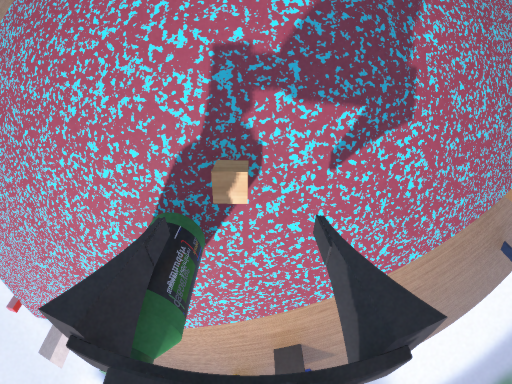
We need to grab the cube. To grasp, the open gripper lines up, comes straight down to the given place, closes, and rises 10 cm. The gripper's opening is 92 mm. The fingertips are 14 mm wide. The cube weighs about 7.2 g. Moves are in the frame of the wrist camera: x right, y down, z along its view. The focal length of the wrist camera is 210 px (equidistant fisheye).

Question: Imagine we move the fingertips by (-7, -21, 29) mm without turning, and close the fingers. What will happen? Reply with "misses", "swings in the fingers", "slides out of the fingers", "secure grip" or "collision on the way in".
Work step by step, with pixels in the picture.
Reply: Open fingertips: (174, 193) and (294, 190)
Their height above the table: 6 mm
Way in: clear.
The fingers overlap it by 16 mm from their tips.
Width at the pads: 22 mm
Once gripped, the pads press on it head-on.
Weight: about 7.2 g
Center of mass: (231, 181), 9 mm horizontally from the middle of where it's gripped
The pads can hold that.
Answer: secure grip
